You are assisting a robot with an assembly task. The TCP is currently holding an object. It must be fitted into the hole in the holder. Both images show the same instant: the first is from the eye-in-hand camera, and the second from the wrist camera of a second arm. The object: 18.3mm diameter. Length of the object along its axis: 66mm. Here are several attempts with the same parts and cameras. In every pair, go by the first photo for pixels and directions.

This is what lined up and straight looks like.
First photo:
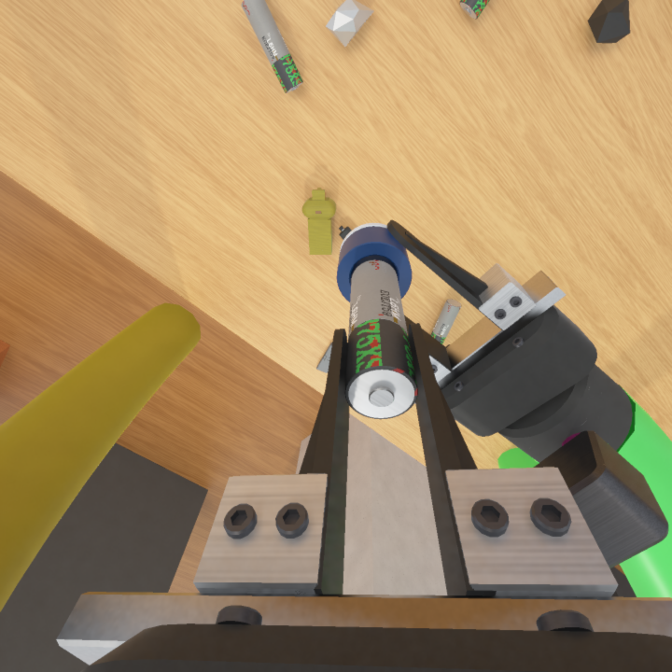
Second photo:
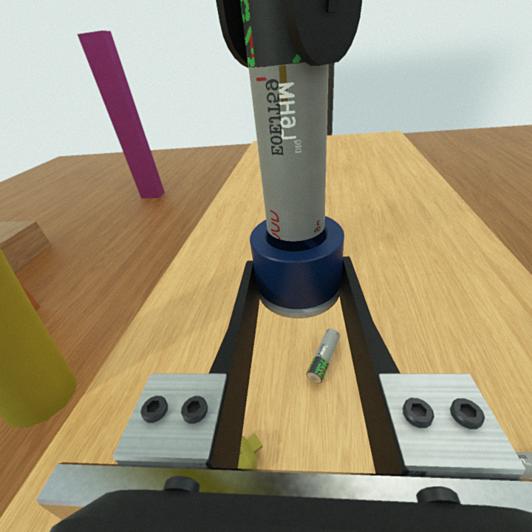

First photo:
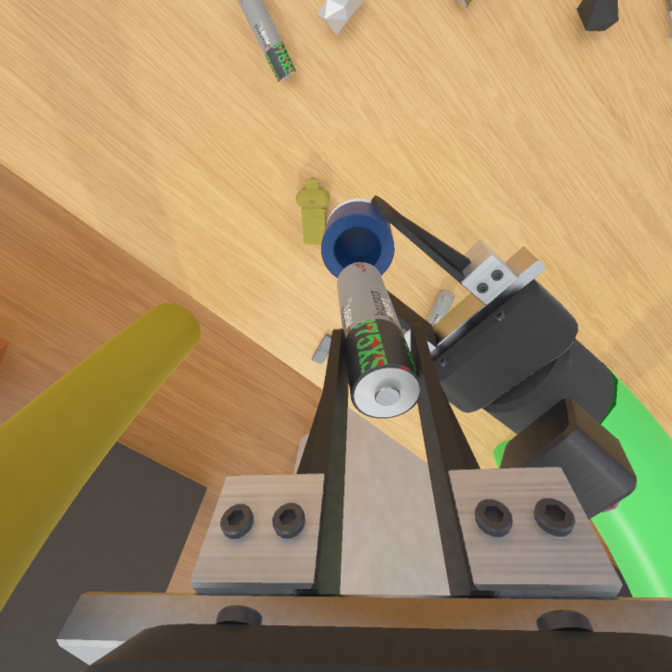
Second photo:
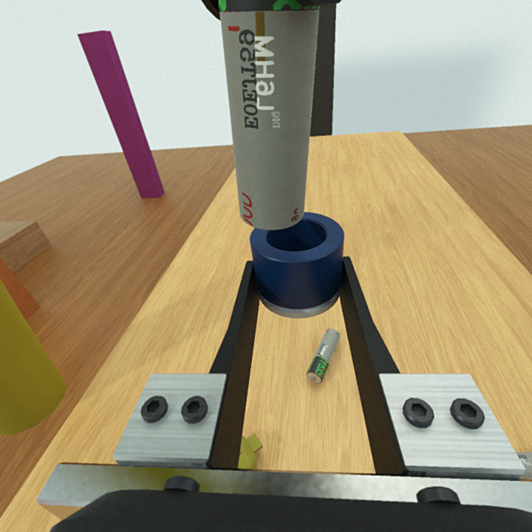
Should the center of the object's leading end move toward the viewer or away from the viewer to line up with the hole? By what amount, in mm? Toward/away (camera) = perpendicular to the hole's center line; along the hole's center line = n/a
Toward, 9 mm
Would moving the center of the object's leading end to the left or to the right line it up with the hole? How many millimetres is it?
Left, 1 mm
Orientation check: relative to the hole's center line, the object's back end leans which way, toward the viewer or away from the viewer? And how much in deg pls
Toward, 1°
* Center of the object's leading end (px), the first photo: (359, 283)
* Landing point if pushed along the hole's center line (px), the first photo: (359, 271)
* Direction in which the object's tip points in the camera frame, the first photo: [-0.06, -0.54, 0.84]

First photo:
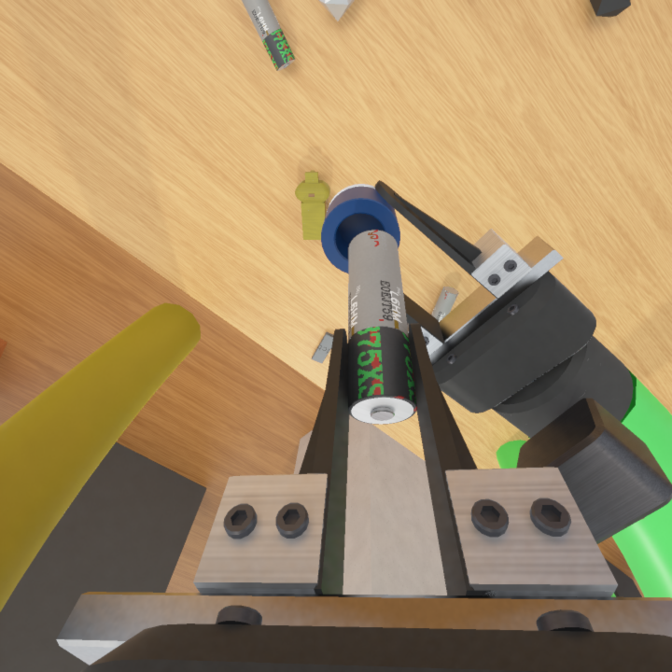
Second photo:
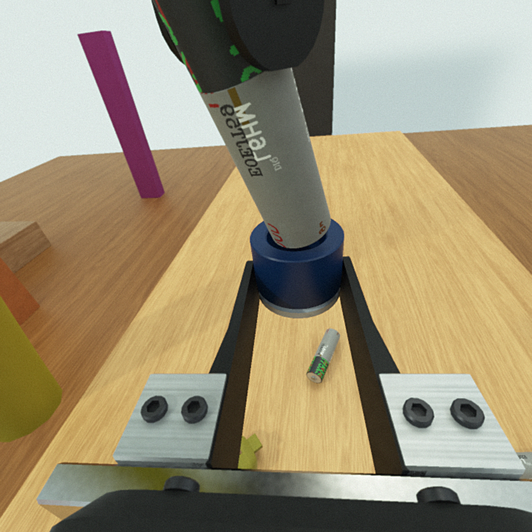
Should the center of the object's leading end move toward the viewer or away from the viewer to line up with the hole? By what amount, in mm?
Toward, 2 mm
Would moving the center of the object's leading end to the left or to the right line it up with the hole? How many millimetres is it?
Left, 5 mm
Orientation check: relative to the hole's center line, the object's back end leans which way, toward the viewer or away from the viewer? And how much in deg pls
Away, 19°
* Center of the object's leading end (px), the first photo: (372, 249)
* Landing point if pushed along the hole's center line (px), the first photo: (372, 244)
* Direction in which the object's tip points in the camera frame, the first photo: [0.02, -0.80, 0.60]

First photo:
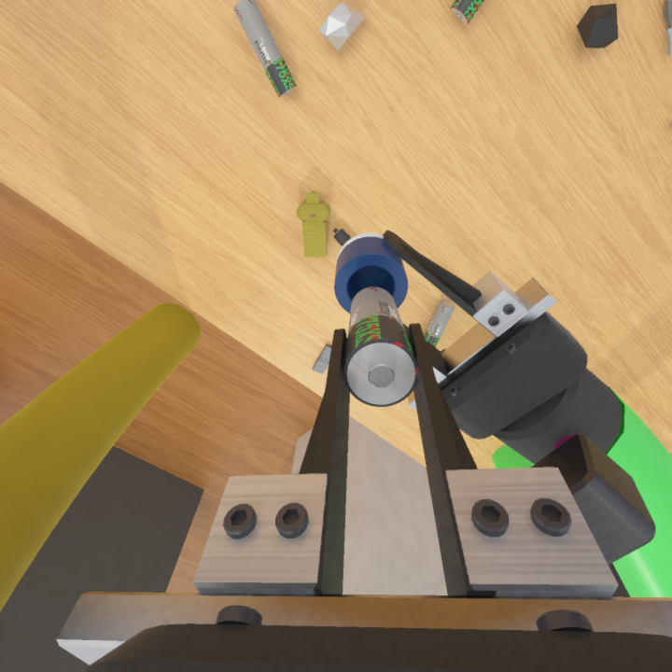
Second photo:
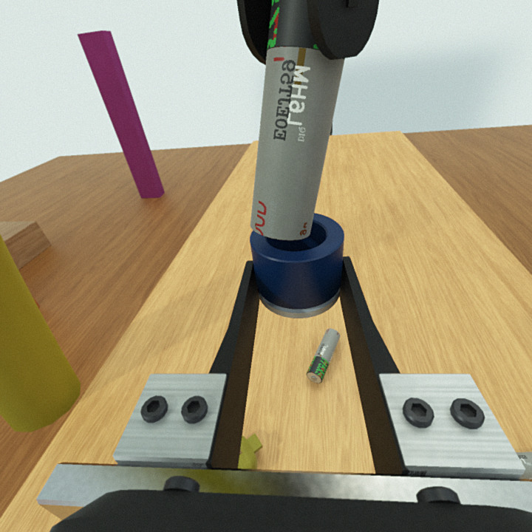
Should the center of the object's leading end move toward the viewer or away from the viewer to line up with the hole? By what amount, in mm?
Toward, 7 mm
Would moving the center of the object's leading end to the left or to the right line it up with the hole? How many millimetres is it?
0 mm
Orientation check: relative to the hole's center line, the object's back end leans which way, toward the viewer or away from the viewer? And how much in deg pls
Toward, 16°
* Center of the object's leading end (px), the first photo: (373, 308)
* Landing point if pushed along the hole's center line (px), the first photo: (372, 302)
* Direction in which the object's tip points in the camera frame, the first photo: [0.06, -0.31, 0.95]

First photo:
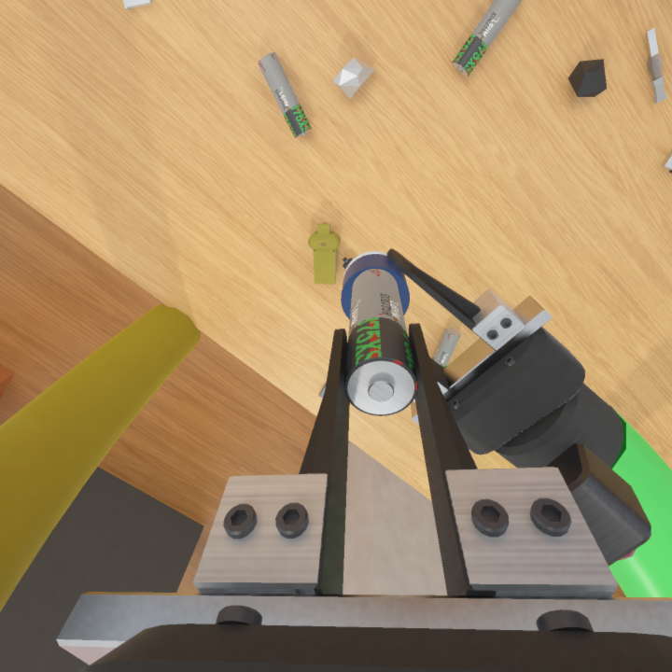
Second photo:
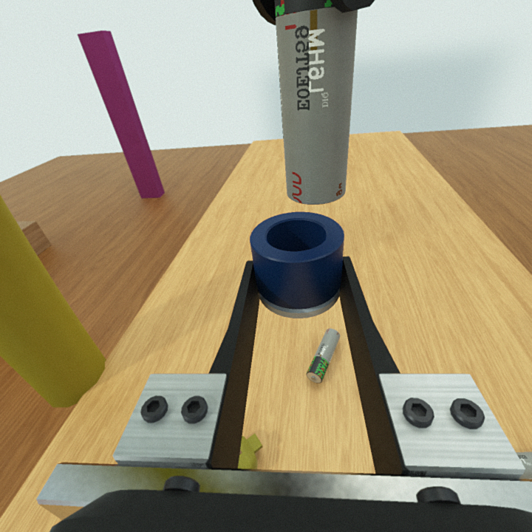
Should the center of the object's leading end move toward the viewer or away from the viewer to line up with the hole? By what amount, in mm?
Away, 9 mm
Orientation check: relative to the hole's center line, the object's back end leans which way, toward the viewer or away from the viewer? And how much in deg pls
0°
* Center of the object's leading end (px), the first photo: (374, 290)
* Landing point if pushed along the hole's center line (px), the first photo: (374, 280)
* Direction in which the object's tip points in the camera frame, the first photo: [0.06, -0.48, 0.87]

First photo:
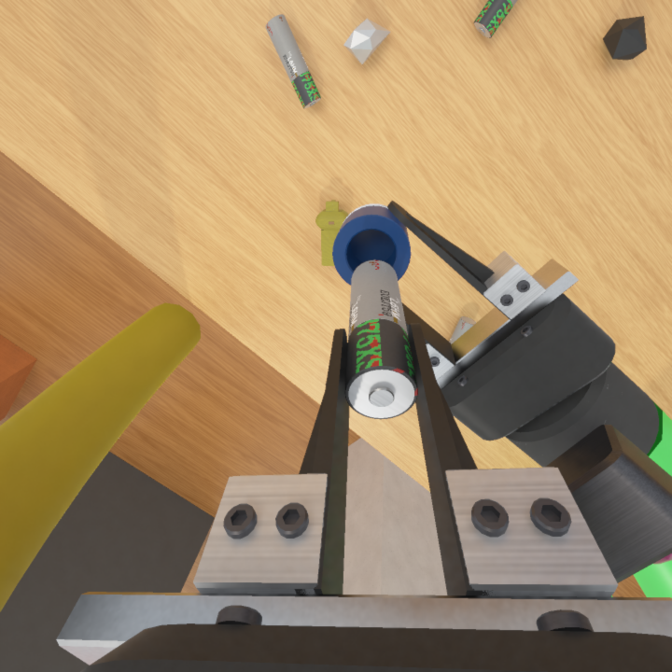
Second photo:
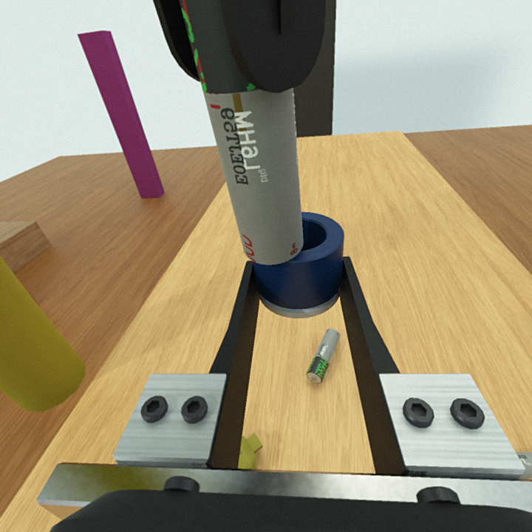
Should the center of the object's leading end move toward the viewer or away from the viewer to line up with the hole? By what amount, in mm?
Toward, 10 mm
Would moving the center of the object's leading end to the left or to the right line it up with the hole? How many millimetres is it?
Left, 2 mm
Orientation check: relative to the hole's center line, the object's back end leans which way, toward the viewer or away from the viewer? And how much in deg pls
Away, 5°
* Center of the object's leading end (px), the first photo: (374, 281)
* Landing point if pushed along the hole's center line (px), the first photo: (374, 280)
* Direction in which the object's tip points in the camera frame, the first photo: [0.05, -0.56, 0.83]
